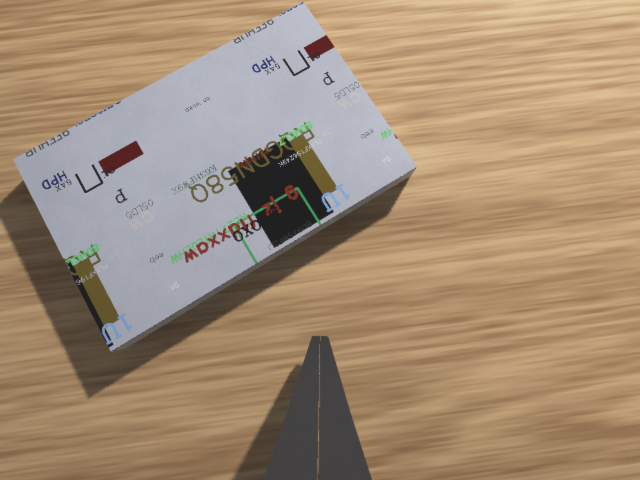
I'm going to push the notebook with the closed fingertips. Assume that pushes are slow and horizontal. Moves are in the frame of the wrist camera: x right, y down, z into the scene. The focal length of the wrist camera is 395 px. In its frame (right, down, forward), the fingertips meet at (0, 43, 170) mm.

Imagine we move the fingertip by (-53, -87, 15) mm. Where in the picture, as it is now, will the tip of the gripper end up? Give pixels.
(207, 146)

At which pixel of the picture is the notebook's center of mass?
(218, 167)

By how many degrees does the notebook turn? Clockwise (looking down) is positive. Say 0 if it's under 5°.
0

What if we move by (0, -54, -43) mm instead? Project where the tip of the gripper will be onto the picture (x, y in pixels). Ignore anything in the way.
(320, 208)
